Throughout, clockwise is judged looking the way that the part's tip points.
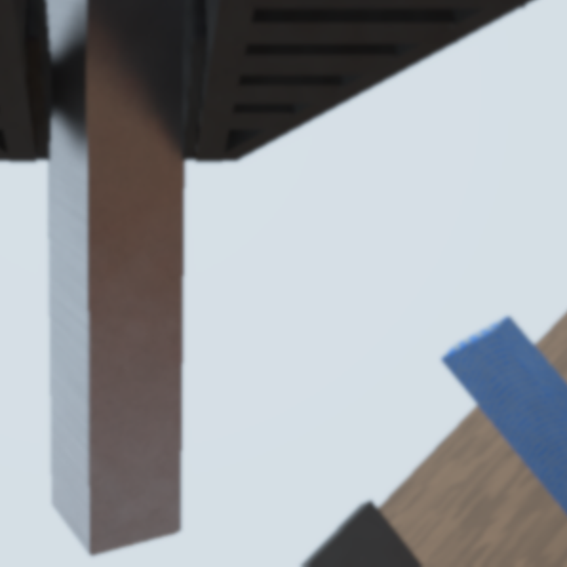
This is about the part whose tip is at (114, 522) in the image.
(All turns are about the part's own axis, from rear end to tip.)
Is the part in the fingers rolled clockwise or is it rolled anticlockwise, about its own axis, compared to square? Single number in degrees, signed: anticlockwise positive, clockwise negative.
25
